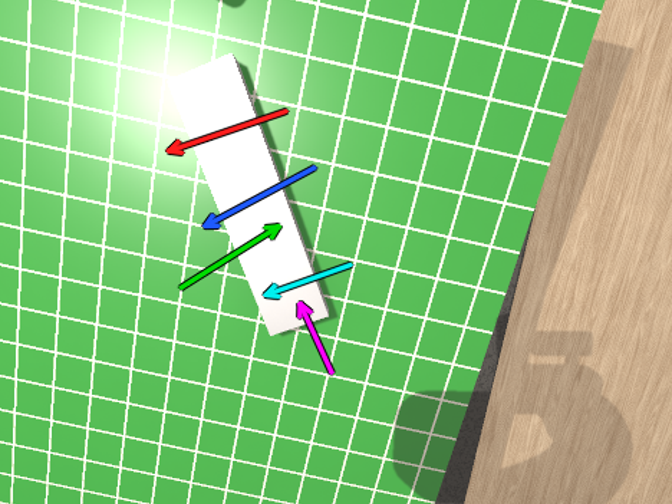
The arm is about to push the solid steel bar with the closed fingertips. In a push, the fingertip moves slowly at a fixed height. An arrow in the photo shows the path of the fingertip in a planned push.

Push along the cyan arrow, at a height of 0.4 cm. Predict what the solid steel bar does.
It slides, and turns clockwise by about 30° (seen from above).
